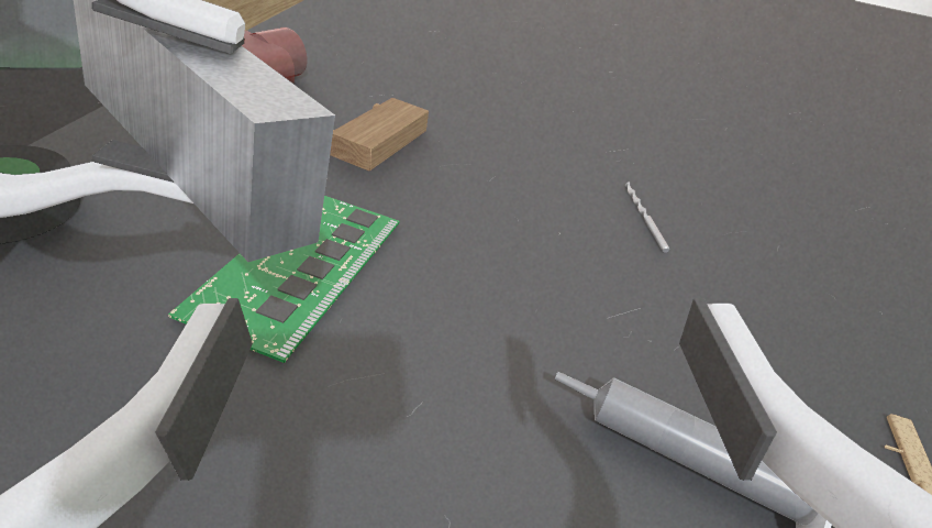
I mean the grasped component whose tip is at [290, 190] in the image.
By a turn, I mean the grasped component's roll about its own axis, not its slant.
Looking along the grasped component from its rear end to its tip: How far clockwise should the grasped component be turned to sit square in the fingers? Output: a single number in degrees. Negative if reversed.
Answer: -6
